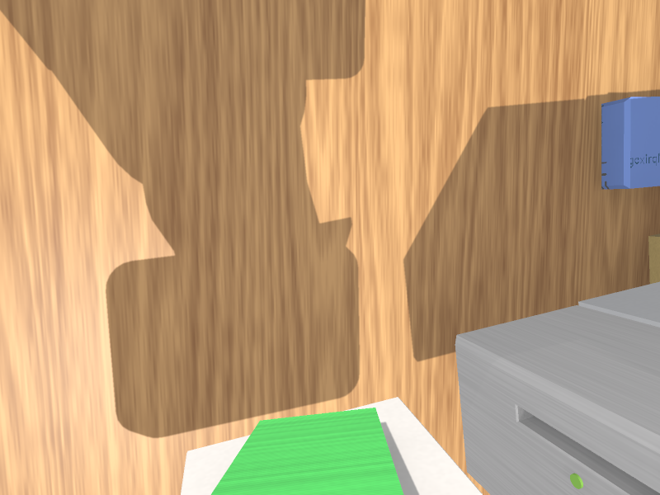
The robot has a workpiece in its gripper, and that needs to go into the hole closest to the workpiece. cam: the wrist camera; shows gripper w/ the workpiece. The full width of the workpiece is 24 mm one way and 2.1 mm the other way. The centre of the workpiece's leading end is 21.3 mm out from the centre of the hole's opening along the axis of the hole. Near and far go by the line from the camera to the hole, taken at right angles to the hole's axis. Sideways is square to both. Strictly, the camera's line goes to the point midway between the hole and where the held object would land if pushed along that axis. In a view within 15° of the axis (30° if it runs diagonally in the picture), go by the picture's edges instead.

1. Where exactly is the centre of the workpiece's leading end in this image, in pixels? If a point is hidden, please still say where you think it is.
(433, 443)

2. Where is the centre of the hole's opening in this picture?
(576, 452)

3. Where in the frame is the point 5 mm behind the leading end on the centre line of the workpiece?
(397, 453)

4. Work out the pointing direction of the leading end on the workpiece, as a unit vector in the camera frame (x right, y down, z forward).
[0.96, -0.18, 0.20]

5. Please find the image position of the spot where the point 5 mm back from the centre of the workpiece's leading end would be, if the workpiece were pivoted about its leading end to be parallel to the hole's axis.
(399, 454)

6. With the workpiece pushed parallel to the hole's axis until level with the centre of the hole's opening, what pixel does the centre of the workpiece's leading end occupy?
(566, 401)

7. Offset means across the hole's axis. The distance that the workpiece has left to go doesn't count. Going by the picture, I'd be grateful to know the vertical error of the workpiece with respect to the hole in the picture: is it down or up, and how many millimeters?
Up, 6.5 mm

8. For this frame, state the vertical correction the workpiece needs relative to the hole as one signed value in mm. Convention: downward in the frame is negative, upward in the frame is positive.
-6.5 mm

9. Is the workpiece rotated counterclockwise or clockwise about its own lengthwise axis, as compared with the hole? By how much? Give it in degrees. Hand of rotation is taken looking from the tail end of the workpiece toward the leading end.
0°

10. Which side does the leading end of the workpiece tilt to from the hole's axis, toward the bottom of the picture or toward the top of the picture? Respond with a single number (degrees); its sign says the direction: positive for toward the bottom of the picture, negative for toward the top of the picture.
2

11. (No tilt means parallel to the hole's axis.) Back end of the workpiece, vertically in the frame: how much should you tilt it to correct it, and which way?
2°, down
